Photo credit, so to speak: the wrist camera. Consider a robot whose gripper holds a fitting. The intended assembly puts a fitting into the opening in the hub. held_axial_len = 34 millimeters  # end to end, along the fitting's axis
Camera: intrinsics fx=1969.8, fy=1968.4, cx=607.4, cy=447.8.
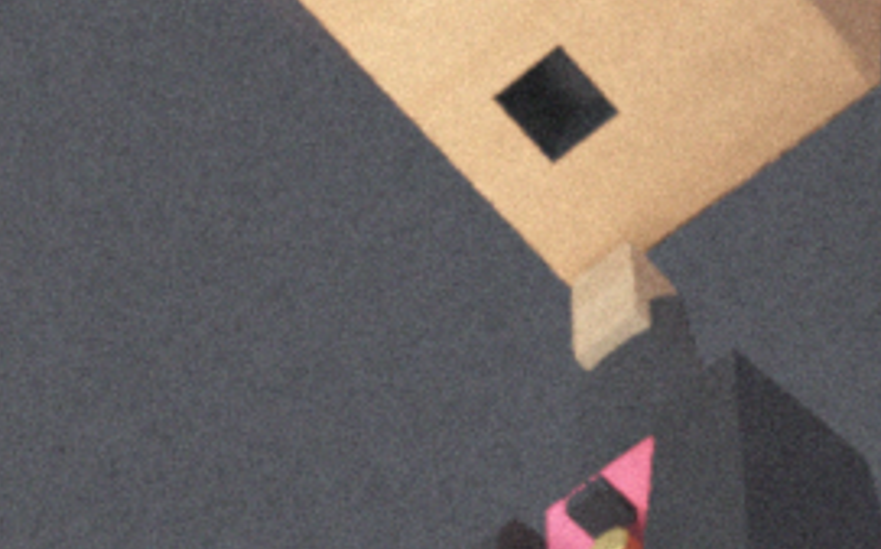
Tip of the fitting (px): [624, 285]
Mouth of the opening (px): [555, 105]
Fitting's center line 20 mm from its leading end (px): [642, 481]
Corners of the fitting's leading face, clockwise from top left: [571, 281], [629, 237], [676, 288], [619, 330]
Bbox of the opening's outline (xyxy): [495, 47, 616, 161]
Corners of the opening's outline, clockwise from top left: [495, 98], [558, 47], [616, 112], [552, 161]
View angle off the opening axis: 25°
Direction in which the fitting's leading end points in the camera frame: [-0.04, -0.54, 0.84]
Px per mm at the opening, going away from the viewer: 16.7
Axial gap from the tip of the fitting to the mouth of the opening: 0.001 m
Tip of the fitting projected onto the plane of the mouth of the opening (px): [626, 274]
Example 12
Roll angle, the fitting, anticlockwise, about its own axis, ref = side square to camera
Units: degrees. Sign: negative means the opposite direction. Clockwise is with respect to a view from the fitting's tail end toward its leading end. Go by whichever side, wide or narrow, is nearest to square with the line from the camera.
35
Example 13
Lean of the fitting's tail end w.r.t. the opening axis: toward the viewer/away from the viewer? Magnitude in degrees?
Toward, 3°
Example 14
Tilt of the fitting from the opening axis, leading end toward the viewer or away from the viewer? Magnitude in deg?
Away, 3°
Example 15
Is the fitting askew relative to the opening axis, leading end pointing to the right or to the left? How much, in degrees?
Left, 9°
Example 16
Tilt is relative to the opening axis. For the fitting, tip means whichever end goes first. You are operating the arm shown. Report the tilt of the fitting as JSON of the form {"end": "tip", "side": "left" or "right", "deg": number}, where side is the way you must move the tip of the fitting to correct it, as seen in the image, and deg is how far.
{"end": "tip", "side": "right", "deg": 9}
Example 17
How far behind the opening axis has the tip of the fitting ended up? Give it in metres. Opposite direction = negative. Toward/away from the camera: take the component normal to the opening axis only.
0.009
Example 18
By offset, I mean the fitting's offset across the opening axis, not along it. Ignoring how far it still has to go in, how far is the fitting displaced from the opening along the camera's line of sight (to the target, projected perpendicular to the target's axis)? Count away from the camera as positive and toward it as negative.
+9 mm
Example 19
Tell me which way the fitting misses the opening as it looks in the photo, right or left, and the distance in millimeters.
Right, 7 millimeters
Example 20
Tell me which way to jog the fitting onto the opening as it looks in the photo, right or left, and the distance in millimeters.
Left, 7 millimeters
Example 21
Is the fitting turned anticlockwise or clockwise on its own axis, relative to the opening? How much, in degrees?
Clockwise, 1°
